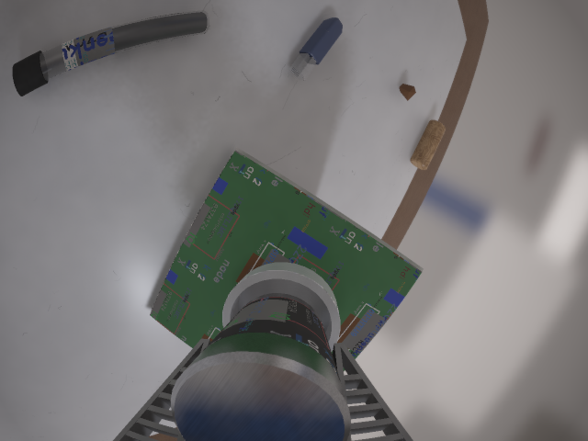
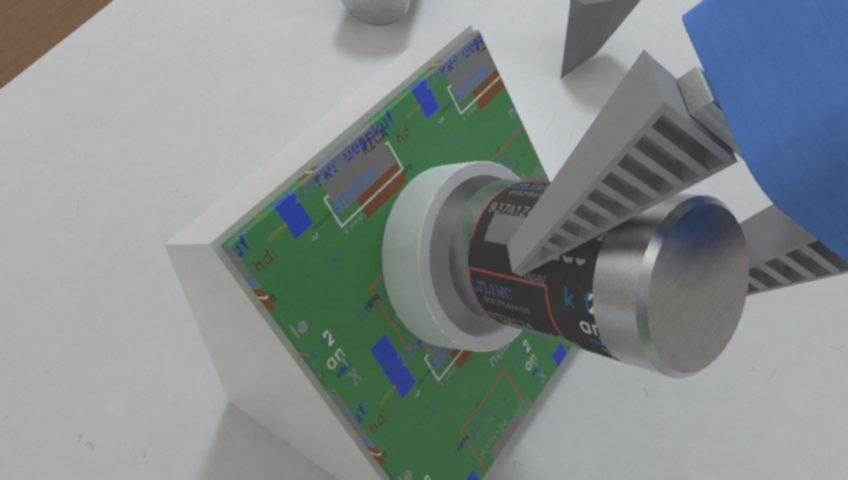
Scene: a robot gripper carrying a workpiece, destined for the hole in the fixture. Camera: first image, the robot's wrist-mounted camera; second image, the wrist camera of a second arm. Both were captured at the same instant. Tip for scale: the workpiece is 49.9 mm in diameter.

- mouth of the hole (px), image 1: x=279, y=327
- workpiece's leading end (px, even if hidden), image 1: x=278, y=335
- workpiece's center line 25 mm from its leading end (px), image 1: x=274, y=354
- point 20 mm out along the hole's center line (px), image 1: x=274, y=345
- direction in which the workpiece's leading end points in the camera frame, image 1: [0.02, 0.10, 1.00]
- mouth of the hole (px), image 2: x=488, y=256
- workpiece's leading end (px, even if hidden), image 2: x=501, y=249
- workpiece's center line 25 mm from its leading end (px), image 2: x=552, y=259
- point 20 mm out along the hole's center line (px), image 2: x=532, y=256
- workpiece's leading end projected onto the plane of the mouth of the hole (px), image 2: x=490, y=249
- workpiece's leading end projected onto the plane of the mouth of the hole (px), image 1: x=279, y=331
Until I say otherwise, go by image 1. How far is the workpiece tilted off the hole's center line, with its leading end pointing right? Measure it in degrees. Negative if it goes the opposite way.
-1.0
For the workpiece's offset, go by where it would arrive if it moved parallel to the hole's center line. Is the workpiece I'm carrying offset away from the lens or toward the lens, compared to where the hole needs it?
It's offset away from the lens.
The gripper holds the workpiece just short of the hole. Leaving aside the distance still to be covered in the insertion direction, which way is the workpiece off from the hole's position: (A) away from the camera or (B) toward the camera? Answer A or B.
A
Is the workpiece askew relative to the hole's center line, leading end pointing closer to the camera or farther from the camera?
farther
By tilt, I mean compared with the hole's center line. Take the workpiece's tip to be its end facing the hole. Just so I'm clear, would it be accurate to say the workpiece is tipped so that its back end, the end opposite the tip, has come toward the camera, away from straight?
Yes
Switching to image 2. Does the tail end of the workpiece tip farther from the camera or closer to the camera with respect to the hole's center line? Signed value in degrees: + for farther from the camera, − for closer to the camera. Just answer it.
-6.1
